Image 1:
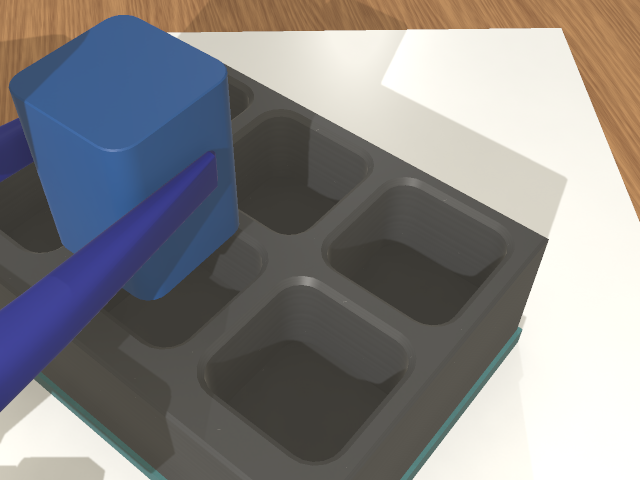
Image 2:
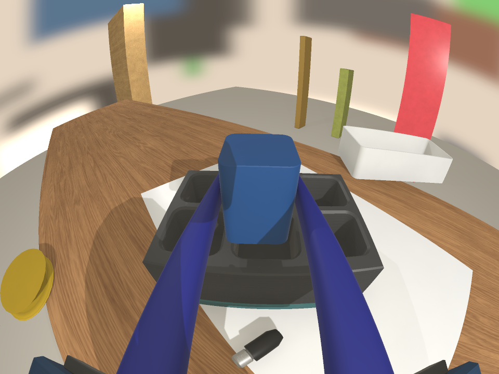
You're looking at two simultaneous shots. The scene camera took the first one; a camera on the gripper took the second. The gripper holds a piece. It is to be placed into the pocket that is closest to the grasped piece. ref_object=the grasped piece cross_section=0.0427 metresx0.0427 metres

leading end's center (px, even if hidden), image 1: (151, 230)
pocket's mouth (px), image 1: (168, 264)
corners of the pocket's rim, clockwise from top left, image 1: (60, 272), (169, 189), (273, 256), (166, 354)
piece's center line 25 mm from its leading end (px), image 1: (139, 173)
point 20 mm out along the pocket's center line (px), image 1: (159, 222)
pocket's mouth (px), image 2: (266, 232)
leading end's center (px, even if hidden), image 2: (256, 221)
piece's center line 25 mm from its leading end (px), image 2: (257, 195)
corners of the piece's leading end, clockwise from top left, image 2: (231, 202), (282, 203), (287, 244), (225, 242)
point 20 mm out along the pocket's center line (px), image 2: (267, 213)
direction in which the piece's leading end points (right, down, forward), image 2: [-0.01, 0.82, 0.57]
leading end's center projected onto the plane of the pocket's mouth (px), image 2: (256, 230)
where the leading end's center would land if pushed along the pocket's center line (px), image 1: (155, 250)
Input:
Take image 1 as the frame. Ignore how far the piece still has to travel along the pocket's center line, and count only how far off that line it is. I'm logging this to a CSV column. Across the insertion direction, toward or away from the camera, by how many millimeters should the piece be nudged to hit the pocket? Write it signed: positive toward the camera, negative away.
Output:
6.9
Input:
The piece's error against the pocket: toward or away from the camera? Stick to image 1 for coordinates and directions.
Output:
Away
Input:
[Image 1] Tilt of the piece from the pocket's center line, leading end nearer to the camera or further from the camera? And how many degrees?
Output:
further, 1°
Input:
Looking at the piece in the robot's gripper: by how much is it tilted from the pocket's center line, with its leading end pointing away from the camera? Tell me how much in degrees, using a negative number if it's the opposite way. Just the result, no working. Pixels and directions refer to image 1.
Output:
+1
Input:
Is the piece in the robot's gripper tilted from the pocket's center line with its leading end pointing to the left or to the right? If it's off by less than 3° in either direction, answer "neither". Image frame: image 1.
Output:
neither
